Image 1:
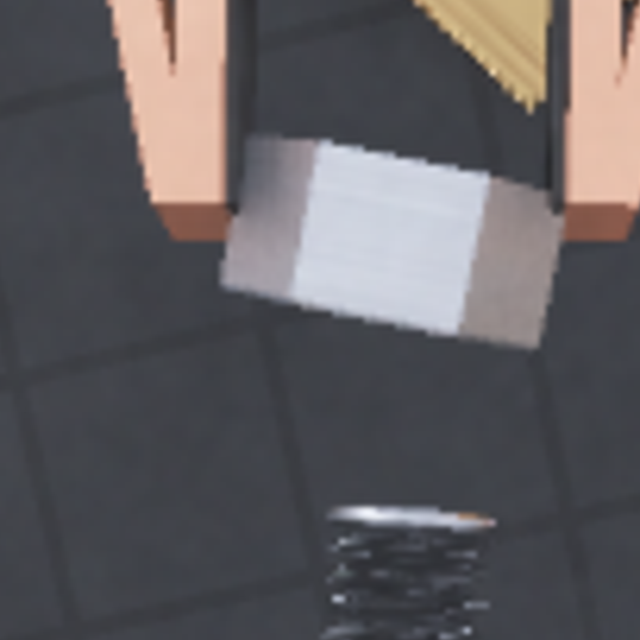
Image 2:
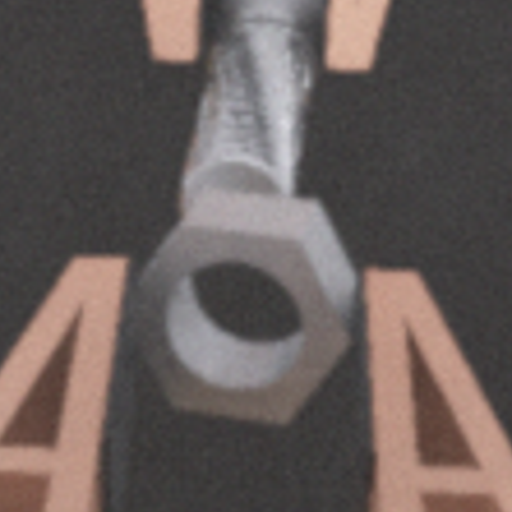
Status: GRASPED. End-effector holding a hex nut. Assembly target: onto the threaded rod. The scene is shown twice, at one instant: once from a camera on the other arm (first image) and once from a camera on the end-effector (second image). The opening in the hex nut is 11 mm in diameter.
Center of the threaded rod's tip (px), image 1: (411, 510)
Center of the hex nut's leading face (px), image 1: (378, 319)
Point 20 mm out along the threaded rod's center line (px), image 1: (439, 145)
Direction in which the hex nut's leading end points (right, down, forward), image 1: [-0.19, 0.95, 0.24]
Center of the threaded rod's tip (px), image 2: (234, 207)
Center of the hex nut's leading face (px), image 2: (255, 283)
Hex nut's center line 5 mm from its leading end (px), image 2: (243, 307)
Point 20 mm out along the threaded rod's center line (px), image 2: (212, 321)
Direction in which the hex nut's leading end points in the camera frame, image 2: [0.22, -0.36, 0.90]
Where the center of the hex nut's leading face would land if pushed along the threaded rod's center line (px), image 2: (265, 226)
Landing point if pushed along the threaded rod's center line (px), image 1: (364, 507)
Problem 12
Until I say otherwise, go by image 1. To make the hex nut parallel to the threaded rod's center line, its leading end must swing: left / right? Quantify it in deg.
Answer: Right, 7°
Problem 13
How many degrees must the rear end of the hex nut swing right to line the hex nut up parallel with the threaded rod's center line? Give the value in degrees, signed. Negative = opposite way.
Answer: -7
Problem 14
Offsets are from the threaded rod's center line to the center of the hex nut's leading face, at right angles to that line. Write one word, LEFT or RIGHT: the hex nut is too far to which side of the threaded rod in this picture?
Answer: LEFT
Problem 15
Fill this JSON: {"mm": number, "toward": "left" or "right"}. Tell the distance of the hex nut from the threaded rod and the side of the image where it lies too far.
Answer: {"mm": 2.7, "toward": "left"}
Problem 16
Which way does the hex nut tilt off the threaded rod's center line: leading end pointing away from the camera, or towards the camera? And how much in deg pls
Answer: Away, 5°
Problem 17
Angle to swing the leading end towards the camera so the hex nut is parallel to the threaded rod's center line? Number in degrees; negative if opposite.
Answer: 5
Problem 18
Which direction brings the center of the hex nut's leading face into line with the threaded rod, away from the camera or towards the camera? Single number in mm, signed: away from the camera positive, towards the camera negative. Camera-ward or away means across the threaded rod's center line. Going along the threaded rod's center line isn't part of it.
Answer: -1.6
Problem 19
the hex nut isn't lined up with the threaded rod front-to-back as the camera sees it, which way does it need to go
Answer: forward, toward the camera
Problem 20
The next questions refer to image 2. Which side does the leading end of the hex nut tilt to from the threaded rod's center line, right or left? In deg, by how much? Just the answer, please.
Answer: Right, 8°
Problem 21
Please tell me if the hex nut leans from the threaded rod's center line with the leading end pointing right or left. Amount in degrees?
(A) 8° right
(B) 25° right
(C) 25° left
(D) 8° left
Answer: A
